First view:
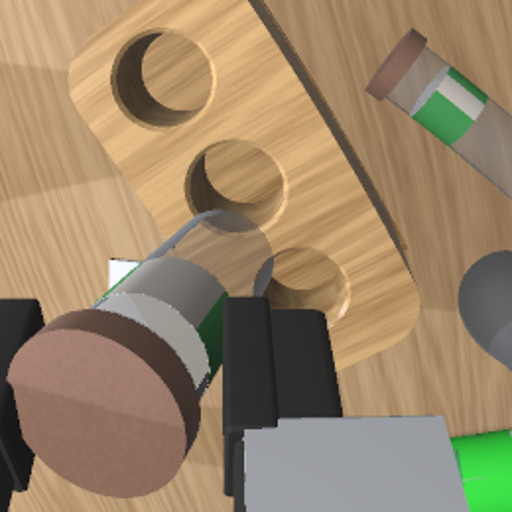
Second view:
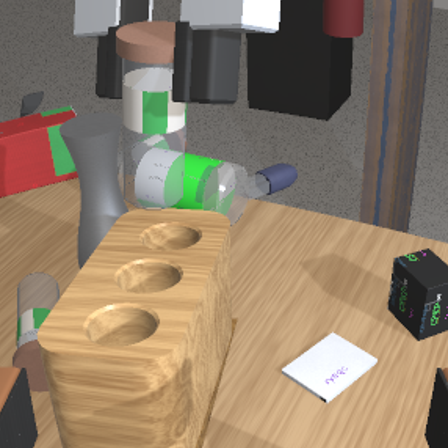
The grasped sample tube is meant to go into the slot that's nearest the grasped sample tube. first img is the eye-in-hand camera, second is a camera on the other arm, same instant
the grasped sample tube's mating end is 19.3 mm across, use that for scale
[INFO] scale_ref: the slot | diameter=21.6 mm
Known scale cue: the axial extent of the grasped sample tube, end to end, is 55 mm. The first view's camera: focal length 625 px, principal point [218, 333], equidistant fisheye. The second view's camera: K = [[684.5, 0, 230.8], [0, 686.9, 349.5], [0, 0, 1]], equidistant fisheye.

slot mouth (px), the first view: [236, 189]
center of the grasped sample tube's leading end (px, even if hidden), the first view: [224, 257]
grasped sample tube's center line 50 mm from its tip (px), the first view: [110, 395]
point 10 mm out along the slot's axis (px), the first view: [231, 203]
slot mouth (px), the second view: [148, 275]
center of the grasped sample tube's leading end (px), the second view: [153, 195]
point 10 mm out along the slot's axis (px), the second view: [146, 249]
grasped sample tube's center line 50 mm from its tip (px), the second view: [156, 50]
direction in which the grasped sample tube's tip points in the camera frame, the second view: [-0.08, 0.71, 0.70]
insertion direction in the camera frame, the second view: [0.01, 0.80, 0.59]
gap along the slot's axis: 27.3 mm
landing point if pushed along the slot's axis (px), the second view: [158, 268]
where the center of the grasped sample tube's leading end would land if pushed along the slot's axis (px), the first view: [238, 212]
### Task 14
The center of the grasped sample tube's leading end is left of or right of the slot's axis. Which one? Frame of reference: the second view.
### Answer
right
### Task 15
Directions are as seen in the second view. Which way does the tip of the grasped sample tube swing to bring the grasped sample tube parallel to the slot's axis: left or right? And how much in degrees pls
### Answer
right, 4°
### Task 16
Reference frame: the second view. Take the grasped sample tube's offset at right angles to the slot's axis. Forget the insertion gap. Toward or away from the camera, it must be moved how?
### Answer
Toward the camera
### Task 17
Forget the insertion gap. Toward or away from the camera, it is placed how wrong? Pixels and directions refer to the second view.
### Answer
Too far away from the camera
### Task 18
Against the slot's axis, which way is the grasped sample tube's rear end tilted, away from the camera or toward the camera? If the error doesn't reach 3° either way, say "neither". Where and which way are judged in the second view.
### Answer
toward
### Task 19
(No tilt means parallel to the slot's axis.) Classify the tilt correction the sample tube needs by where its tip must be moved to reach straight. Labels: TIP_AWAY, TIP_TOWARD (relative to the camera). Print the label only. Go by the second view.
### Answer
TIP_TOWARD
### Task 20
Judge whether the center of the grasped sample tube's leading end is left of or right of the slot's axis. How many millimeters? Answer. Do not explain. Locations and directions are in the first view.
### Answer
right, 2.2 mm
